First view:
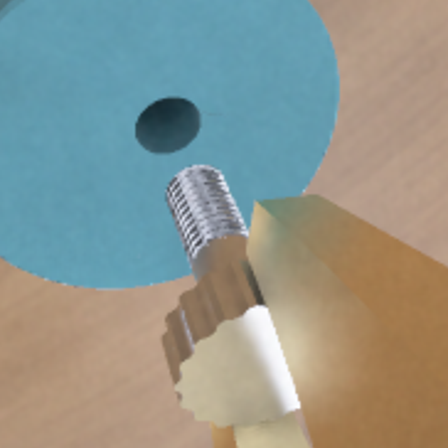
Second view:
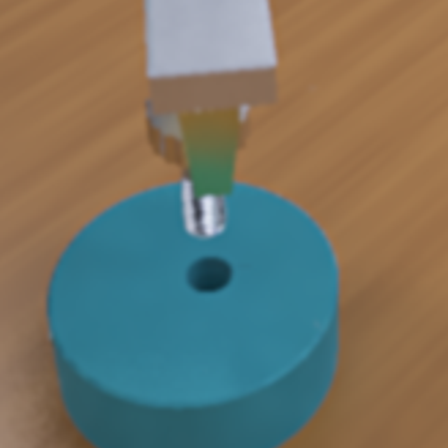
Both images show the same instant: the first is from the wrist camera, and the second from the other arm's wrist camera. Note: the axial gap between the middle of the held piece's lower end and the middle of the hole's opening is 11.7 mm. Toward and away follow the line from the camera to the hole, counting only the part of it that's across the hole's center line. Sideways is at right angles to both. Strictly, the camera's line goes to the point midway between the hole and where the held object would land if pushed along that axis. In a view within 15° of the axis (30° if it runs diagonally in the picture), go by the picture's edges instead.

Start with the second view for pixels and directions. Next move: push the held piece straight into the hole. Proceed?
Yes. It's lined up and straight, so slide it straight in.
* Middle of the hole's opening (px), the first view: [168, 126]
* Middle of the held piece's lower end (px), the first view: [194, 187]
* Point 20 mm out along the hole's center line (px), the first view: [216, 242]
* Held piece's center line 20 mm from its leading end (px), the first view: [251, 328]
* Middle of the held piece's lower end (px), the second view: [205, 222]
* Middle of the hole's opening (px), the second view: [209, 274]
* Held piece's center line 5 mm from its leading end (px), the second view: [204, 200]
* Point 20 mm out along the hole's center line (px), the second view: [203, 185]
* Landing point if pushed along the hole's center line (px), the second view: [209, 273]
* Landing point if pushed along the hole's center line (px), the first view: [168, 124]

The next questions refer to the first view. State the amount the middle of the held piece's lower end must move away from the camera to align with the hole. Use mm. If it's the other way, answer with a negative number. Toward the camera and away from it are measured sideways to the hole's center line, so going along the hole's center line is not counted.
0.2
